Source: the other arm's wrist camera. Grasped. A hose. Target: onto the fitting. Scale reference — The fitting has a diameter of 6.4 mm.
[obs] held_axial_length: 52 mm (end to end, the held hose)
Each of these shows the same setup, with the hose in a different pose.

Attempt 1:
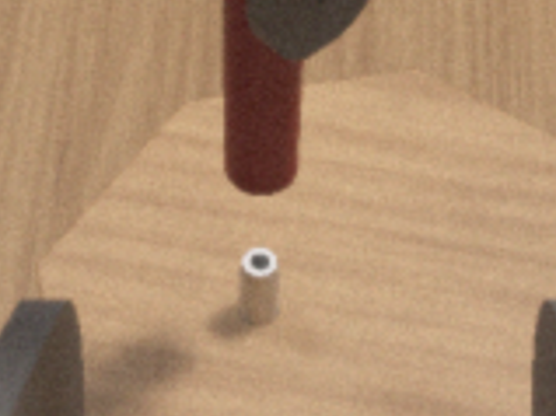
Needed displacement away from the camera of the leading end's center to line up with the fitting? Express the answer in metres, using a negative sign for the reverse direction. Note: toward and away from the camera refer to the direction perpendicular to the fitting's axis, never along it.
0.0000
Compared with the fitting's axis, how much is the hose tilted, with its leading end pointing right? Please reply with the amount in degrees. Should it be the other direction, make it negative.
0

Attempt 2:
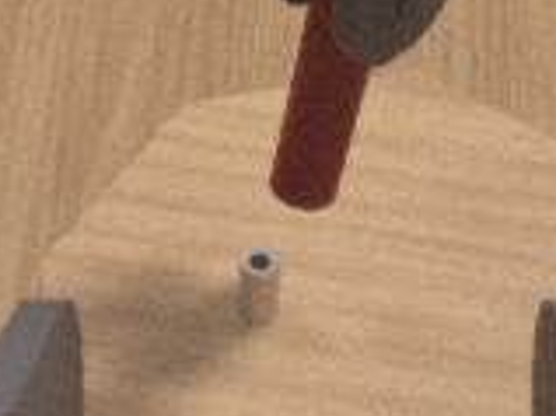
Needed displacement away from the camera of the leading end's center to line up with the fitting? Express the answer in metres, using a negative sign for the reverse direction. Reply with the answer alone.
-0.0058
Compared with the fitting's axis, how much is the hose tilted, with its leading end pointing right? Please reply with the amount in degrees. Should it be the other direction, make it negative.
-8

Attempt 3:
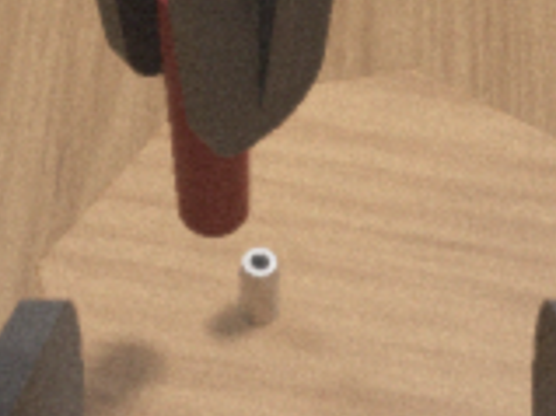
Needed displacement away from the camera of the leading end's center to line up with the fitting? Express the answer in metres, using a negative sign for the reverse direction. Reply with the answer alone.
0.0023
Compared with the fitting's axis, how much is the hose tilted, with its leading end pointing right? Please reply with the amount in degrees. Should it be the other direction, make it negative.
0

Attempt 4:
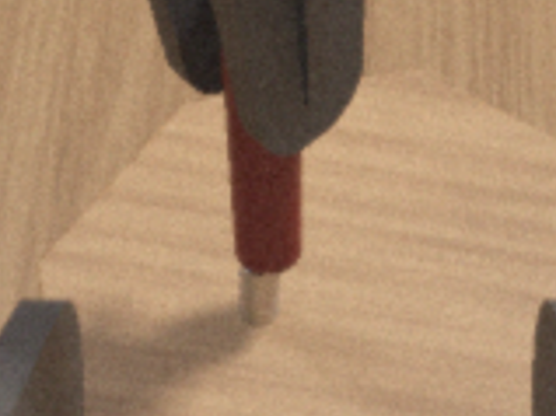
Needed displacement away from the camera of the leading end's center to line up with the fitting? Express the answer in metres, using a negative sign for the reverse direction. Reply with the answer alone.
0.0000
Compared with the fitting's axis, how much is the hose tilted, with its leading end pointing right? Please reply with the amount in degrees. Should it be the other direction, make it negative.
2

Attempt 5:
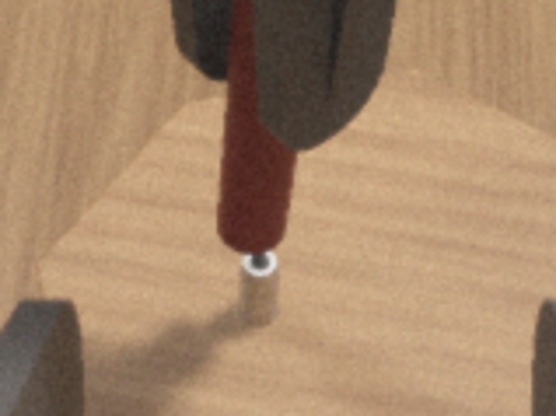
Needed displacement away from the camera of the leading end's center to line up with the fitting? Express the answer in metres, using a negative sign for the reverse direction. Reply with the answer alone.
0.0011
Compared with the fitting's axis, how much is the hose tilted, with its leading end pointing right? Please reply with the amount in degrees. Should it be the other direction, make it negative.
-3
